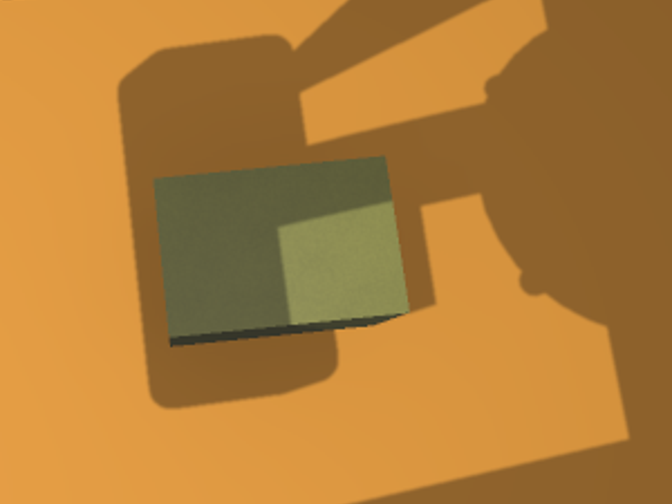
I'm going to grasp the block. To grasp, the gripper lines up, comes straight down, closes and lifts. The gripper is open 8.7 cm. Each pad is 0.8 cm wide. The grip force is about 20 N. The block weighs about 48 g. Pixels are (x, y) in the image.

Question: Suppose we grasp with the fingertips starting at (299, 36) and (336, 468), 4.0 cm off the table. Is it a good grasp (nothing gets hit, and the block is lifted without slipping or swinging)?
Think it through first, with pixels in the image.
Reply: Way in: clear.
Between the pads: nothing. They close 0.8 cm short of it.
Answer: No.
